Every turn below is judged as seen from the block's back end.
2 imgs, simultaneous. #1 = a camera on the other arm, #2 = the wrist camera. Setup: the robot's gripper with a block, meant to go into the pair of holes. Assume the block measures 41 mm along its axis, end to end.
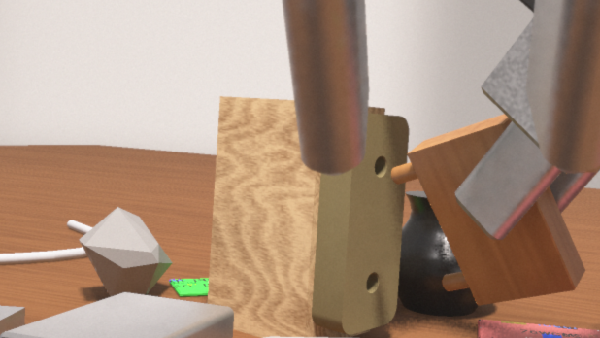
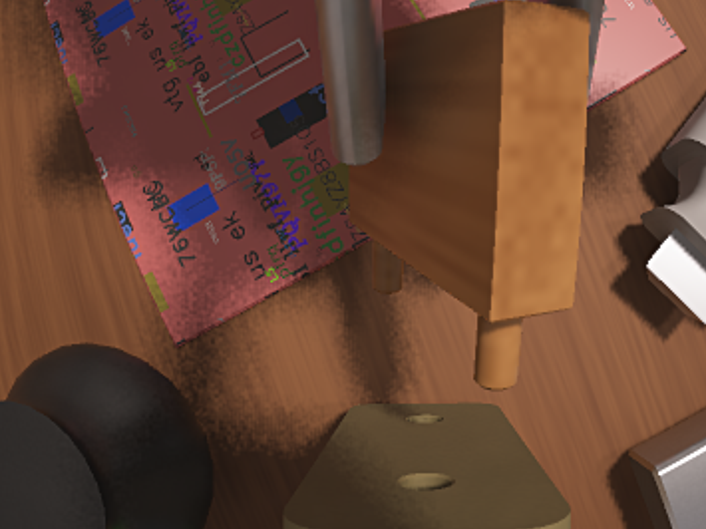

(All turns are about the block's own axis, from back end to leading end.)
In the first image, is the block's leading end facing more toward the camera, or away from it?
away
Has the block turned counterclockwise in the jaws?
yes
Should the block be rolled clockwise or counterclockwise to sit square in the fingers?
clockwise
